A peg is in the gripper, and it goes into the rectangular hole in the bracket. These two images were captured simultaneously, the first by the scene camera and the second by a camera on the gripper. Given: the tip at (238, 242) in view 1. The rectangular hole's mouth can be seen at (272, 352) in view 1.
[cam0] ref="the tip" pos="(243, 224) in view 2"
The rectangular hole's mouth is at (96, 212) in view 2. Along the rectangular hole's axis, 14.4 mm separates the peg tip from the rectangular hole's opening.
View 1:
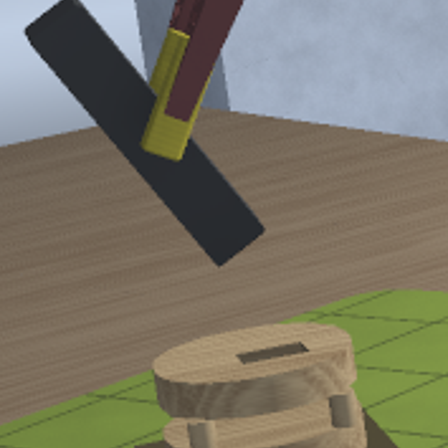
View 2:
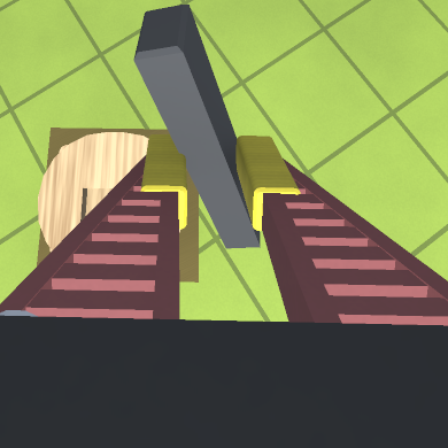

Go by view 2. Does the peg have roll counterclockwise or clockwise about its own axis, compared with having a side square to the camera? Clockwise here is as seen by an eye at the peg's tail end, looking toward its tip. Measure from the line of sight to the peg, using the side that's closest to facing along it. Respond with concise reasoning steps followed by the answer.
Across its tip, its midline runs from (230, 225) to (256, 224)
Square to the camera, that would run from (231, 230) to (255, 219)
So it's rolled about 21° clockwise
Final answer: clockwise

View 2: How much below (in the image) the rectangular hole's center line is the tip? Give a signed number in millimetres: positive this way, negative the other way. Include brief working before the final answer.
Tip at (243, 224), rectangular hole at (96, 212)
Gap along the axis ≈ 14.4 mm
Pushed straight in, it lands at (237, 222)
Its miss has a component of 10.3 px down in the image
Scale that way ≈ 3.91 px/mm
Offset = 10.3 / 3.91 = 2.6 mm
Final answer: 2.6

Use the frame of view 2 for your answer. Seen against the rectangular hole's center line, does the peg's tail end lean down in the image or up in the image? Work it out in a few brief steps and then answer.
Tip at (243, 224)
50 mm back along its center line: (185, 86)
If it were straight, that would be at (283, 238)
The difference has a component of 155.7 px up in the image
At about 6.28 px/mm, that's 155.7 / 6.28 = 24.8 mm
Its tail end leans asin(24.8 / 50) = 30° that way, so its tip points down in the image
Final answer: up

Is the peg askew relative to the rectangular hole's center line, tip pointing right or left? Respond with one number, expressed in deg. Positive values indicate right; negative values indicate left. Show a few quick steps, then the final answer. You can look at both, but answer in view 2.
Tip at (243, 224)
50 mm back along its center line: (185, 86)
If it were straight, that would be at (283, 238)
The difference has a component of 85.2 px left
At about 6.13 px/mm, that's 85.2 / 6.13 = 13.9 mm
Its tail end leans asin(13.9 / 50) = 16° that way, so its tip points right
Final answer: 16
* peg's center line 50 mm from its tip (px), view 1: (94, 69)
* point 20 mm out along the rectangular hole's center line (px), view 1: (256, 248)
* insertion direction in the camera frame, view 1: [0.15, 0.99, 0.07]
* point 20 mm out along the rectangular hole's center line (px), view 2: (82, 213)
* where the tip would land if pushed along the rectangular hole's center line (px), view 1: (249, 311)
